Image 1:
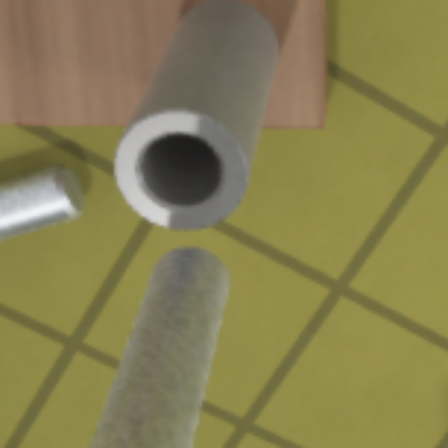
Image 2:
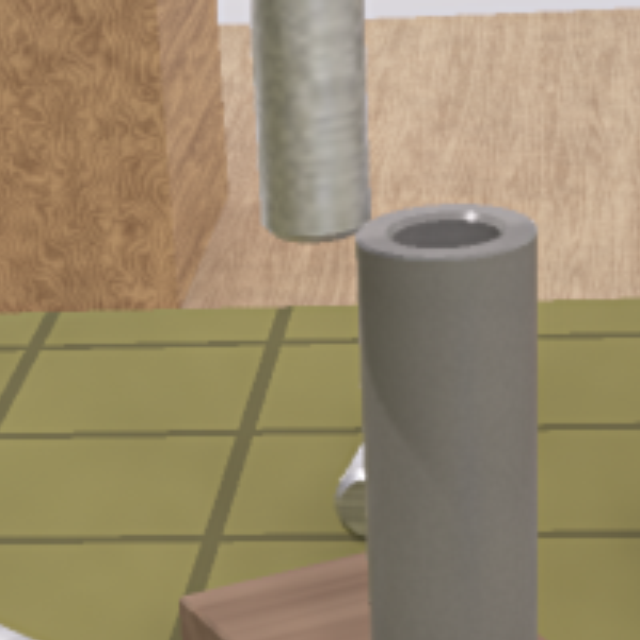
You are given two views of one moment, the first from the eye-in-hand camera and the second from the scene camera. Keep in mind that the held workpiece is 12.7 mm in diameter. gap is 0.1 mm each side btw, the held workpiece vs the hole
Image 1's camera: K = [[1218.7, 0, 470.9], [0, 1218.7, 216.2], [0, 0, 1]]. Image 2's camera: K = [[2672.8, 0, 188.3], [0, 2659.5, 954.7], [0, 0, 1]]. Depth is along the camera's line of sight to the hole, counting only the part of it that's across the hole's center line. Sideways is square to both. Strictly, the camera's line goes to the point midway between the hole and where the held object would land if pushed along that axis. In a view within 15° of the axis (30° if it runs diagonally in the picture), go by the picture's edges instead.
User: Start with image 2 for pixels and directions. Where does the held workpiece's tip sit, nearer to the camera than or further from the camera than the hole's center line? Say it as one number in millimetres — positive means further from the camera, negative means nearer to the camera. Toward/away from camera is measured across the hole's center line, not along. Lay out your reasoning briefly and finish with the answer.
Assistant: Image 2: tip at [316, 229], hole at [446, 229]
Image 1: tip at [191, 276], hole at [180, 172]
Let g be the gap along the axis, d the offset away from image 2's camera, and s the offset to the right in image 2
s ≈ -15.1 mm
In image 2 it looks 0.7 mm out along the axis: 0.96 g + 0.29 d + 0.01 s = 0.7
In image 1 it looks 7.5 mm across the axis (right is positive): -1.0 d + 0.09 s = 7.5
Solving: g = 3.6 mm, d = -8.9 mm
Answer: -8.9
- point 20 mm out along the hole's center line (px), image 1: [160, 228]
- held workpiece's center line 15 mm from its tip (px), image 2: [310, 98]
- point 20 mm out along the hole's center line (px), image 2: [442, 57]
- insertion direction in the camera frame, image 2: [0.07, 0.85, 0.53]
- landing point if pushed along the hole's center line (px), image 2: [318, 259]
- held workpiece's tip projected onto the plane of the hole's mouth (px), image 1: [194, 266]

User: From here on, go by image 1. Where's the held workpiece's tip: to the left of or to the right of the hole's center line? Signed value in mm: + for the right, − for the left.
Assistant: 6.9

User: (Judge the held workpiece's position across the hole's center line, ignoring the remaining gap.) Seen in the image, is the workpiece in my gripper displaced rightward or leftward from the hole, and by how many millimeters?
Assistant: Rightward, 6.9 mm
